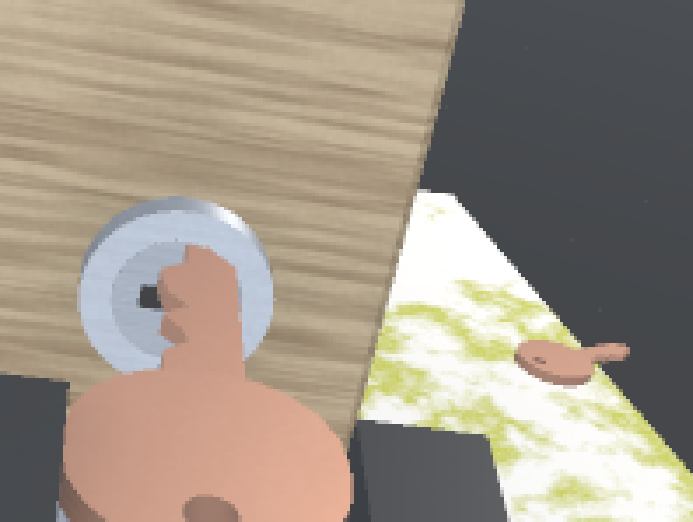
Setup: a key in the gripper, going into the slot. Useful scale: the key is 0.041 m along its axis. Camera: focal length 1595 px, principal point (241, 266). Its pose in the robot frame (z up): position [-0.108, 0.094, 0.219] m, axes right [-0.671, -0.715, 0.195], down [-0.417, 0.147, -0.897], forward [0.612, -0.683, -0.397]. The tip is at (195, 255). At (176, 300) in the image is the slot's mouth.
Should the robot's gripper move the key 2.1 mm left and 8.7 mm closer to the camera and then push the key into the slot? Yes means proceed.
No. That move goes the wrong way. Tilt the key's back end 7° closer to the camera, pivoting on its tip. Move the key 2.1 mm left and 8.7 mm farther from the camera. Then guide it straight in.
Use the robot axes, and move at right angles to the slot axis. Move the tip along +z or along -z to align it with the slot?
-z
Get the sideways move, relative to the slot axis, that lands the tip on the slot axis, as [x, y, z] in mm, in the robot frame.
[-0.1, -0.1, -9.0]
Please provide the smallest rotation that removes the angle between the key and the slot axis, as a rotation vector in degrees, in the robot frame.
[4, 5, 0]
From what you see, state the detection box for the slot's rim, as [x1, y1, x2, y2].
[137, 283, 215, 317]
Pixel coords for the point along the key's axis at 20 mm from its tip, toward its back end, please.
(201, 386)
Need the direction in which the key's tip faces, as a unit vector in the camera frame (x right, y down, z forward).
[-0.05, -0.52, 0.85]
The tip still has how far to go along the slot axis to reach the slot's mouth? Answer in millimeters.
8.9 mm
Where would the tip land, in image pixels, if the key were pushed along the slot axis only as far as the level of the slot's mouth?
(192, 216)
